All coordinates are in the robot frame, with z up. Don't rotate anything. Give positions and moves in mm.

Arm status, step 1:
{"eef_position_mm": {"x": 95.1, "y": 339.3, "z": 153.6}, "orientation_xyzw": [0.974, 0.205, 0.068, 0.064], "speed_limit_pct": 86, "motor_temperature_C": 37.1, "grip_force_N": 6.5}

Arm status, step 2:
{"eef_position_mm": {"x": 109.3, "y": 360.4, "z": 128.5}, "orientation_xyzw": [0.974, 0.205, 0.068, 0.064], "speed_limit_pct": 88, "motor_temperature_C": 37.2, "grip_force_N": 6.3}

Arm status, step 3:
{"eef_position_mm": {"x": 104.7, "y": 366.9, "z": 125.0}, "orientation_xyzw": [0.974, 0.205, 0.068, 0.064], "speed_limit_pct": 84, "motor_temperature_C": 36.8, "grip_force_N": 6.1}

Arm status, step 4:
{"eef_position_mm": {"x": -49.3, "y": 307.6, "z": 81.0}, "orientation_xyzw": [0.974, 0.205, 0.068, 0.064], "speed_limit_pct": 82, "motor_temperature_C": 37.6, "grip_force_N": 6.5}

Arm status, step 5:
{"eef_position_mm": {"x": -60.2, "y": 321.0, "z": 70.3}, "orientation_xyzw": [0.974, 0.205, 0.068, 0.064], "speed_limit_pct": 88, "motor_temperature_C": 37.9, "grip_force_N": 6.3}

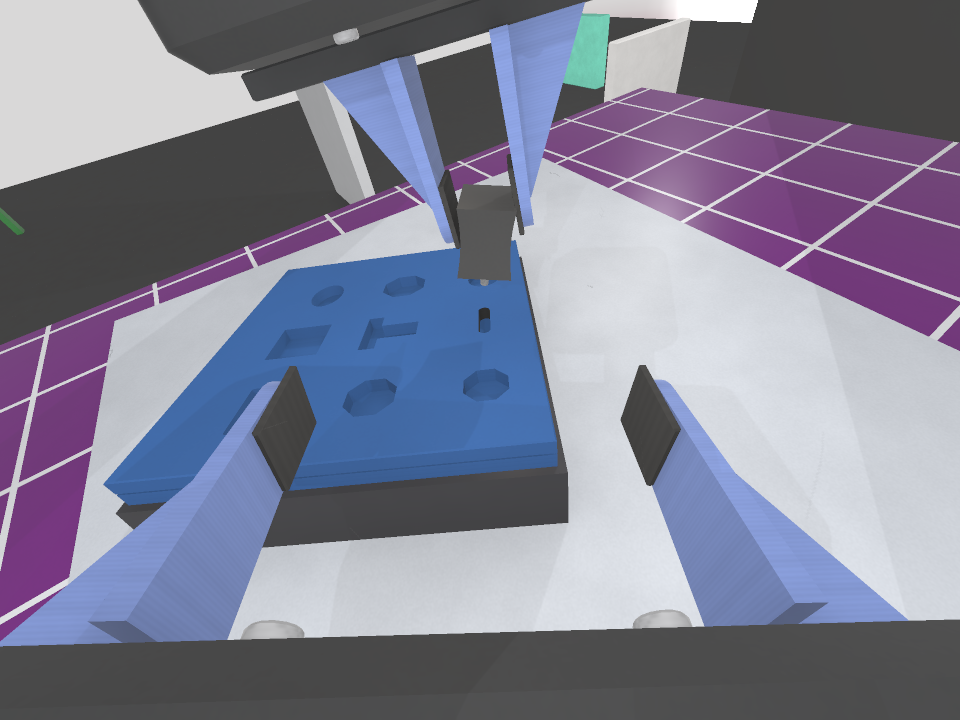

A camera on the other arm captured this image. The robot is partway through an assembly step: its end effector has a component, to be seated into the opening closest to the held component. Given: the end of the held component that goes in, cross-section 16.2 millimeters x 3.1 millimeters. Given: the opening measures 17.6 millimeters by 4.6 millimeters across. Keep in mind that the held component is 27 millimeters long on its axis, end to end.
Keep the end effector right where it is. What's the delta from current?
{"x": 0.0, "y": 0.0, "z": 0.0}
